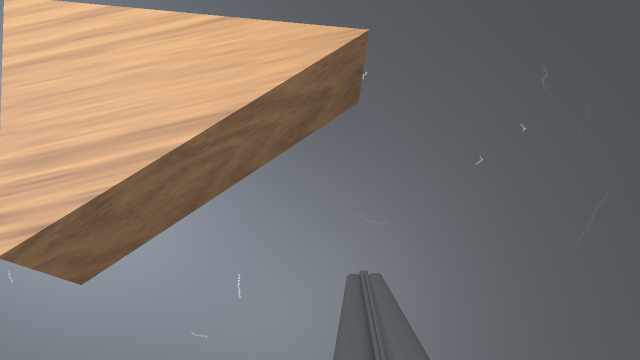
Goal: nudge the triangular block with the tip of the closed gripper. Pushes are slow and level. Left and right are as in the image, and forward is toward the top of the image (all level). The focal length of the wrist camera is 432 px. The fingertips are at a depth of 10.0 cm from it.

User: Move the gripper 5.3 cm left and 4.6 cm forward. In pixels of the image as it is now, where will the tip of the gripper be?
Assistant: (163, 124)

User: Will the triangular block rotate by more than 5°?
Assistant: No.
